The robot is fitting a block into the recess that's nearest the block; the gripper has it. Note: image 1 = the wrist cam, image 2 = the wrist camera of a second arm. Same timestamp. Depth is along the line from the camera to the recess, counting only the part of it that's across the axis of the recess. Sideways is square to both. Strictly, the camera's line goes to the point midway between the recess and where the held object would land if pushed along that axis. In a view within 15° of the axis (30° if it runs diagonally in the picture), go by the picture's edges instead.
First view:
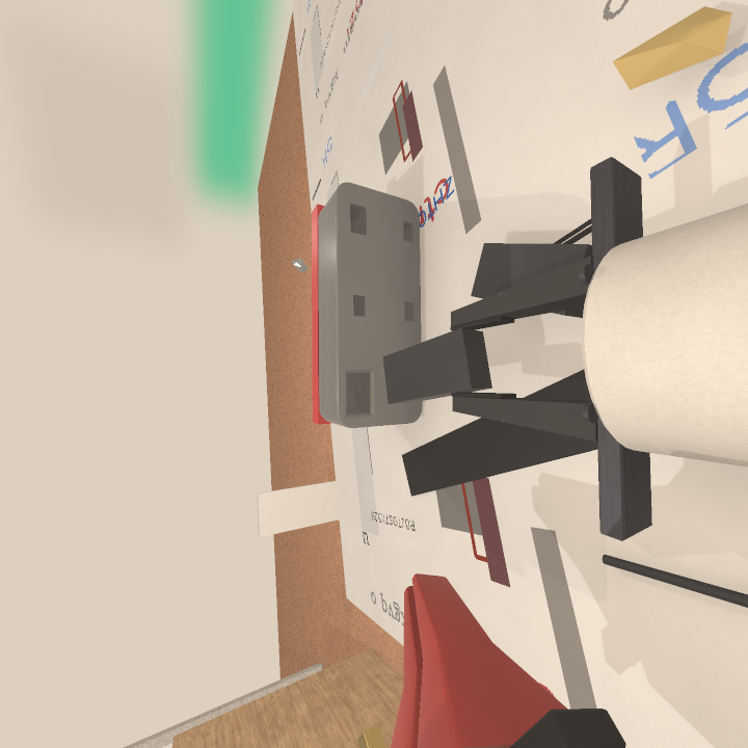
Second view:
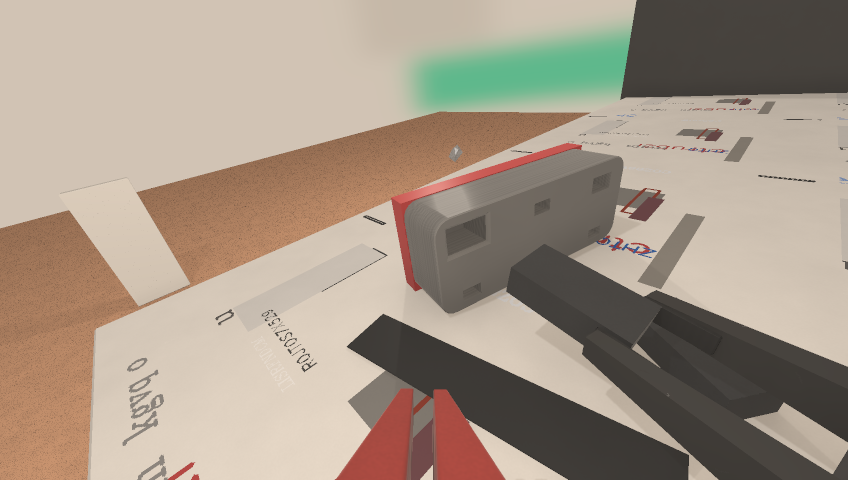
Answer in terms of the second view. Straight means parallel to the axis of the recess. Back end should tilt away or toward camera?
toward
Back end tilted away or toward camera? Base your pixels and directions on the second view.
away
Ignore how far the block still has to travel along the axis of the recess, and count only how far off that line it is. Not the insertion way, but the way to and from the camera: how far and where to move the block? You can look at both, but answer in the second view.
9.9 mm closer to the camera
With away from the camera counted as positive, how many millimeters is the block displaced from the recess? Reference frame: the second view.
9.9 mm
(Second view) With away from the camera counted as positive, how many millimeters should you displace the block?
-9.9 mm
